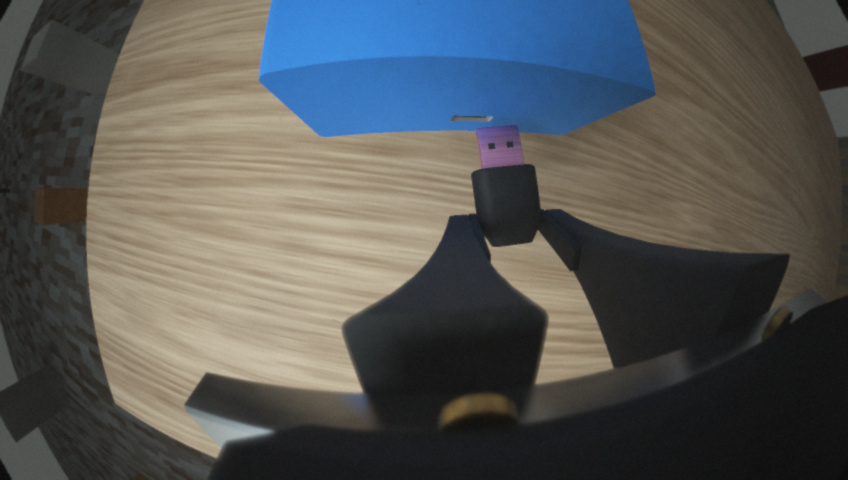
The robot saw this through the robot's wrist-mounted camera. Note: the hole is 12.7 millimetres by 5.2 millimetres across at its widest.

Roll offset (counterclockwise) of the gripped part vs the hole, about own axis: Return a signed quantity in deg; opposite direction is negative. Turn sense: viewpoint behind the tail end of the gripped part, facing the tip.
8

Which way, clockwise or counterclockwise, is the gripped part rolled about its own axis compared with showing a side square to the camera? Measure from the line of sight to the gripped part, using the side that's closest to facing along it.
Clockwise

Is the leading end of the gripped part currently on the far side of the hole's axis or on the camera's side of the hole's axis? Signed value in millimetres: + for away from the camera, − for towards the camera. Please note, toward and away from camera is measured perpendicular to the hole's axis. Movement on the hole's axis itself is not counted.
-4
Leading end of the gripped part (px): [496, 128]
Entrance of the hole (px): [471, 118]
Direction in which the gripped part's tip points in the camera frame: [-0.13, -0.99, -0.08]
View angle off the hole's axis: 73°
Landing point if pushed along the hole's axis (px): [494, 113]
